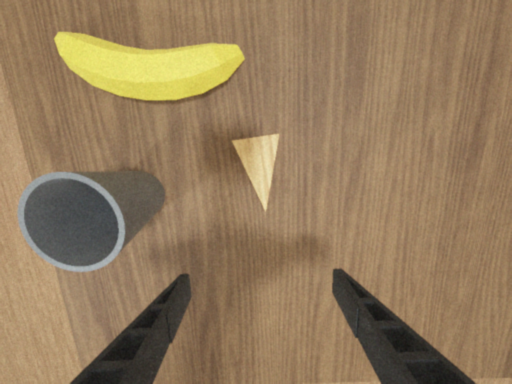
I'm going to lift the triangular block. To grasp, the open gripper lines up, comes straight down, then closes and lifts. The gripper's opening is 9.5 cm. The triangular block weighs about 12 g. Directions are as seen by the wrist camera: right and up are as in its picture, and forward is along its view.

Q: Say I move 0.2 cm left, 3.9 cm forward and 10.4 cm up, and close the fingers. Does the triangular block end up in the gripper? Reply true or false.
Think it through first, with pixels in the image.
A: Open fingertips: (202, 143) and (313, 139)
Their height above the table: 1.0 cm
Way in: clear.
The fingers overlap it by 0.5 cm from their tips.
Width at the pads: 3.8 cm
Once gripped, the pads press on it head-on.
Weight: about 12 g
Center of mass: (259, 162), 1.7 cm horizontally from the middle of where it's gripped
The pads can hold that.
Answer: true

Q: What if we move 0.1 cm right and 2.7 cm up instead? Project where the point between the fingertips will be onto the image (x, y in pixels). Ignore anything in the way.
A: (263, 242)

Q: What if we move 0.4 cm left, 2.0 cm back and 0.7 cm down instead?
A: (255, 310)

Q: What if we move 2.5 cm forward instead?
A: (260, 269)

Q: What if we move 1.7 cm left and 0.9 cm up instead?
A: (235, 269)

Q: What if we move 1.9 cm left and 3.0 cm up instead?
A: (233, 238)

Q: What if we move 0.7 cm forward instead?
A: (260, 278)

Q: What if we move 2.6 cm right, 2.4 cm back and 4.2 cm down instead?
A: (309, 375)

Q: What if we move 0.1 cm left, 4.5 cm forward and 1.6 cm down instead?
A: (258, 279)
